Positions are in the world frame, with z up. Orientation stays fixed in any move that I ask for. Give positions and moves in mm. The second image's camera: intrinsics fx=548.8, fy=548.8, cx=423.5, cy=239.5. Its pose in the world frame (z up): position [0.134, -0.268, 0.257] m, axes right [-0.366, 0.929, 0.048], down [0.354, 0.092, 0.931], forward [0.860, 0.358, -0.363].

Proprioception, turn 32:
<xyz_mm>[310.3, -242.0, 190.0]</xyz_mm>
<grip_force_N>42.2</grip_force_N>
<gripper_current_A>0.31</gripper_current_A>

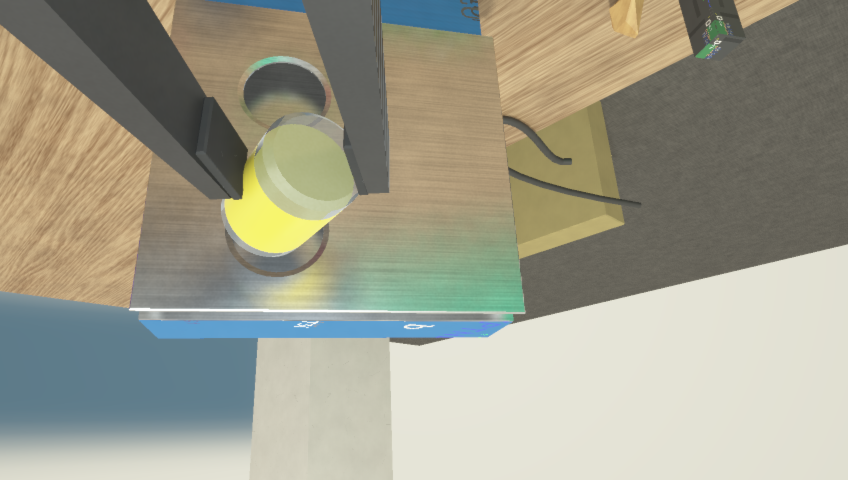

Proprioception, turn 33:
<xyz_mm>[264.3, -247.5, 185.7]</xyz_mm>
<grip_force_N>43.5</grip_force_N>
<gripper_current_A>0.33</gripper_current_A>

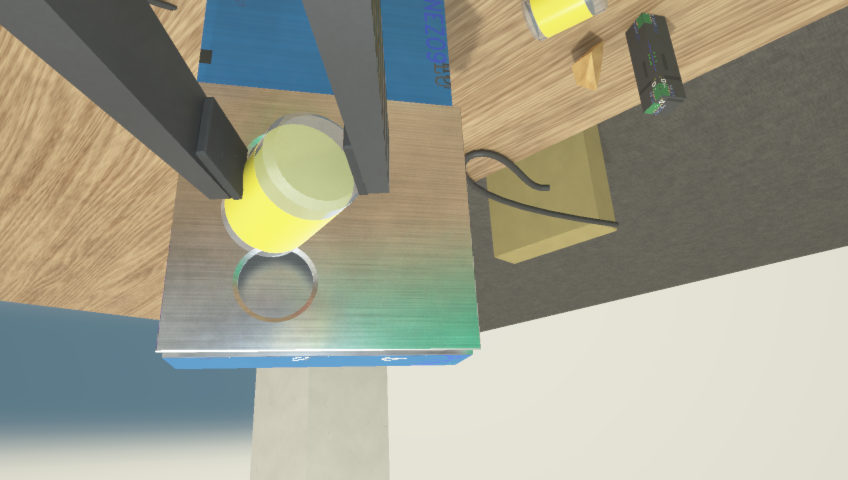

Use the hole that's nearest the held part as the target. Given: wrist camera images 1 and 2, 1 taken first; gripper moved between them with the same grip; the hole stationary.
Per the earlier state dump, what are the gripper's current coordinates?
[264.3, -247.5, 185.7]
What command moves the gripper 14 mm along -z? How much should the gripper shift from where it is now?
[0.0, 0.0, -14.0]
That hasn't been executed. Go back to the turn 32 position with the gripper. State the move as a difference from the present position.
[46.0, 5.5, 4.3]
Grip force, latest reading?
43.5 N
